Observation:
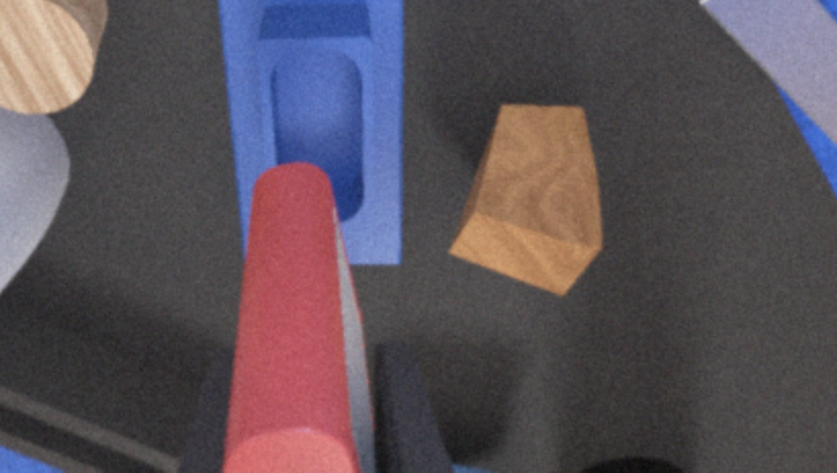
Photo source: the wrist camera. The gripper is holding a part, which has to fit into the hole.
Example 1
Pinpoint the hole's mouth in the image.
[318, 141]
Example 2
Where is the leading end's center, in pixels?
[308, 258]
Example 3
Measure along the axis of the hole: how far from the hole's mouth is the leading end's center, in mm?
24.7 mm
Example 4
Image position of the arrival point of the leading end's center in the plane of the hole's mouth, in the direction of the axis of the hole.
[312, 174]
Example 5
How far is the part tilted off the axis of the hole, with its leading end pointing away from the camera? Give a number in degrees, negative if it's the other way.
7
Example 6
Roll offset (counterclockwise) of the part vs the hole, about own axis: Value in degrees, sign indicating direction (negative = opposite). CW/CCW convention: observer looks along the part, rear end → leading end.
9
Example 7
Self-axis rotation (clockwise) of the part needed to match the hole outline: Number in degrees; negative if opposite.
9
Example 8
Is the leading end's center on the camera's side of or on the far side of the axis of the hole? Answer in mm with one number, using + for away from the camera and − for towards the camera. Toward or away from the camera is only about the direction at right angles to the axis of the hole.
8.7
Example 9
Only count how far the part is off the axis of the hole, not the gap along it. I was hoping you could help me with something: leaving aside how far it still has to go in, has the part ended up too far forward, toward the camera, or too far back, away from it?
back
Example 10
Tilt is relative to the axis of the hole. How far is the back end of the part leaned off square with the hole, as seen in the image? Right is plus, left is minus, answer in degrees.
3°
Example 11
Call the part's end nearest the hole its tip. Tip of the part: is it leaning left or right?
Left.
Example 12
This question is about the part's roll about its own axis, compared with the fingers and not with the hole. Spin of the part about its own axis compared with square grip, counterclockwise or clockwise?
Counterclockwise
